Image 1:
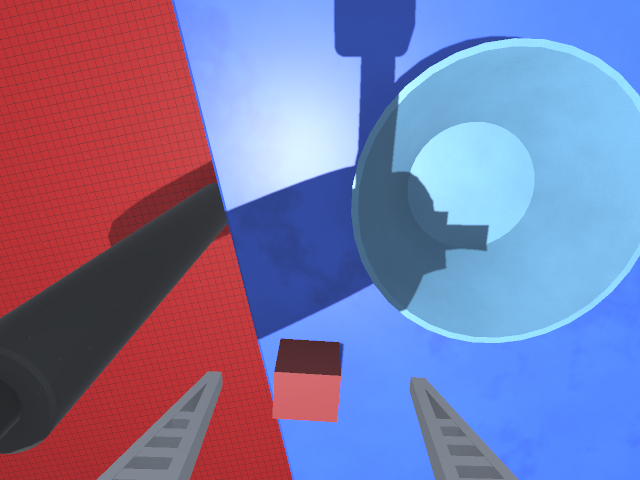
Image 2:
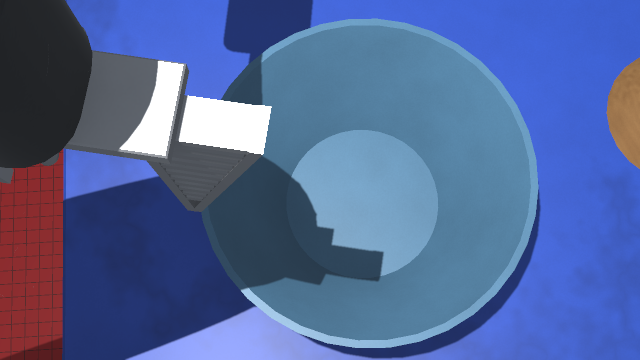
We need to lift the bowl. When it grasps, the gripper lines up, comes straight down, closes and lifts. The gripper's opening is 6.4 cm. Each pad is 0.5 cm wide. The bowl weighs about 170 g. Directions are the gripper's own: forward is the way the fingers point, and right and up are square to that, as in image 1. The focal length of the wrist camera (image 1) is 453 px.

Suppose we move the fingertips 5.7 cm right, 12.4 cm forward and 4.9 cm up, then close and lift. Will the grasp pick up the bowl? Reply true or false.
false

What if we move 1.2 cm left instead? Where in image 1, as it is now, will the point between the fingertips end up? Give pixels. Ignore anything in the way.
(281, 380)

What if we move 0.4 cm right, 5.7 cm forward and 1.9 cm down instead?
(326, 347)
